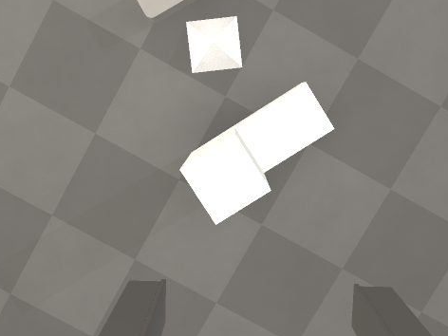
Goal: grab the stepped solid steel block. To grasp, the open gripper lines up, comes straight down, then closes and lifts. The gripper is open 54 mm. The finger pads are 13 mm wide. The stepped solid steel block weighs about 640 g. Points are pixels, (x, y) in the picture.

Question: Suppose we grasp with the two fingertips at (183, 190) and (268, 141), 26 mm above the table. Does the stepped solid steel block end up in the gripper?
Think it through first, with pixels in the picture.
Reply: Way in: clear.
The fingers overlap it by 36 mm from their tips.
Width at the pads: 30 mm
Once gripped, the pads press on it head-on.
Weight: about 640 g
Center of mass: (242, 157), 11 mm horizontally from the middle of where it's gripped
The pads can hold that.
Answer: Yes.
